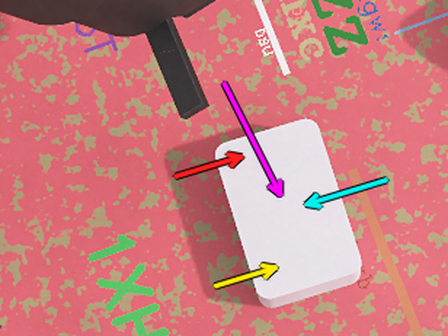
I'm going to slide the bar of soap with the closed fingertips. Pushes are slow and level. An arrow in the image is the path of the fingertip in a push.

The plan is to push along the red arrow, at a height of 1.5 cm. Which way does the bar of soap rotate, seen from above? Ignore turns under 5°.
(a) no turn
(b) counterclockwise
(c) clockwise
c
